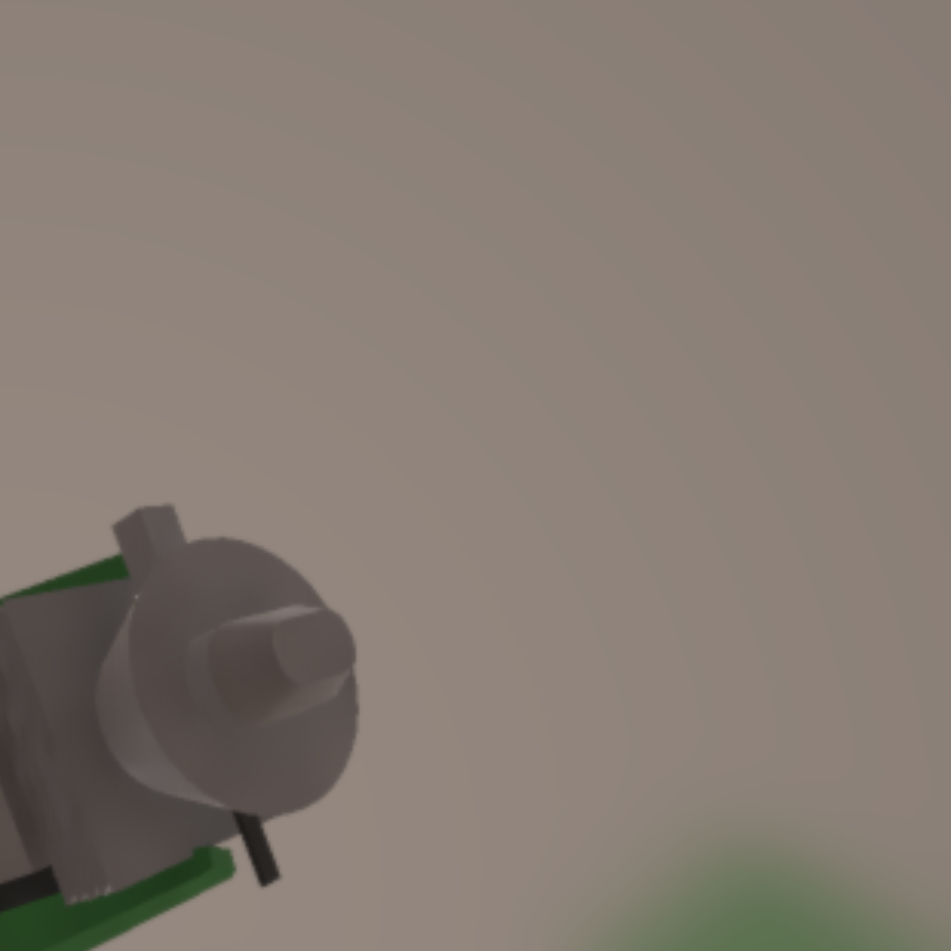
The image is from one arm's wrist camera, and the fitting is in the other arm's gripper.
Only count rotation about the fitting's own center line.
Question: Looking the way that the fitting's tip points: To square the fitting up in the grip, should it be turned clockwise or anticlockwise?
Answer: Anticlockwise

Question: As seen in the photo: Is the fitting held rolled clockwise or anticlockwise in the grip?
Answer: Anticlockwise

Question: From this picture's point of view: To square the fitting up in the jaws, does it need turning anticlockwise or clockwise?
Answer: Clockwise

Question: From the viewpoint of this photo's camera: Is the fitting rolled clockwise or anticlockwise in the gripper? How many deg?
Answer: Anticlockwise, 16 degrees
